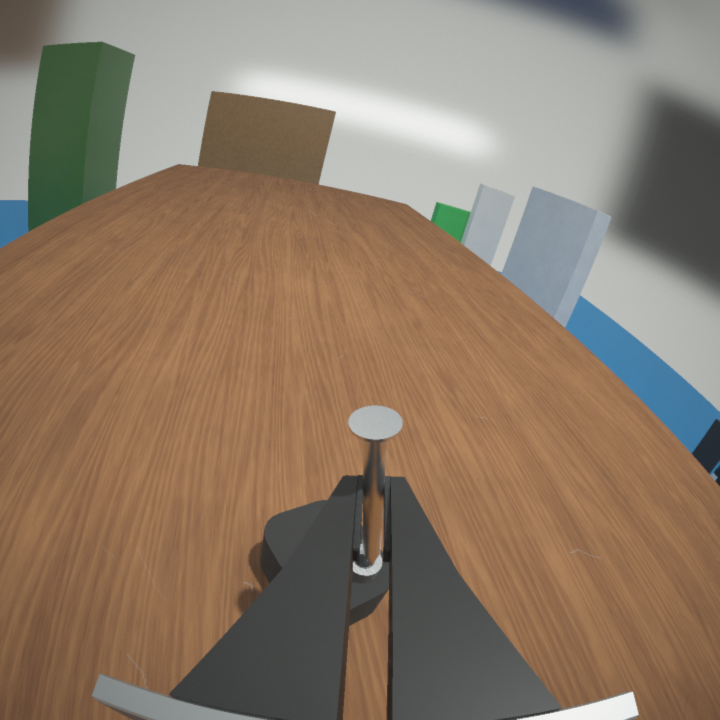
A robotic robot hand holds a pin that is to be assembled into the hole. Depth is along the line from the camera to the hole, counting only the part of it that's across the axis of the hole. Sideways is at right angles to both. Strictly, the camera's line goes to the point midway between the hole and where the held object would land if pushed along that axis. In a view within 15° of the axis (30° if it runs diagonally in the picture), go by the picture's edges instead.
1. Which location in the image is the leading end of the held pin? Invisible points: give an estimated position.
(371, 564)
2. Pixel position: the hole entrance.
(363, 559)
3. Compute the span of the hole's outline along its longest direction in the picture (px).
17
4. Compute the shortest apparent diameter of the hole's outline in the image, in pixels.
13
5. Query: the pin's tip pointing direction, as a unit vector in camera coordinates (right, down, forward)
[0.00, 0.87, 0.50]
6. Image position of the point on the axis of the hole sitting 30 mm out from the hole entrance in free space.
(386, 513)
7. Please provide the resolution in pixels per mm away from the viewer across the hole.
2.1
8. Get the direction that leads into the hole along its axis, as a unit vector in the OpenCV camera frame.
[-0.24, 0.84, 0.49]
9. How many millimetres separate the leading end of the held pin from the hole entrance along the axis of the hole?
13 mm
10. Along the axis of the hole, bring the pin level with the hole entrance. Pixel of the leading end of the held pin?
(361, 582)
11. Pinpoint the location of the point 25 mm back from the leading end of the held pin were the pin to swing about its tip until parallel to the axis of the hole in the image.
(392, 523)
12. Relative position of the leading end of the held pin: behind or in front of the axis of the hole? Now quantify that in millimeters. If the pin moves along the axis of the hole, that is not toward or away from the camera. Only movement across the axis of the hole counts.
10 mm in front
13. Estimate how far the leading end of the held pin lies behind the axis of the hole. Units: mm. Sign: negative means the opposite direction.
-10
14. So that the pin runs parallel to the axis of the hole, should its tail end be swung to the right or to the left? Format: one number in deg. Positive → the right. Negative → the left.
13
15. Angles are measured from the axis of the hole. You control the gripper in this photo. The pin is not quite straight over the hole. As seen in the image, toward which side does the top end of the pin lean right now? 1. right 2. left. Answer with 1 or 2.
2
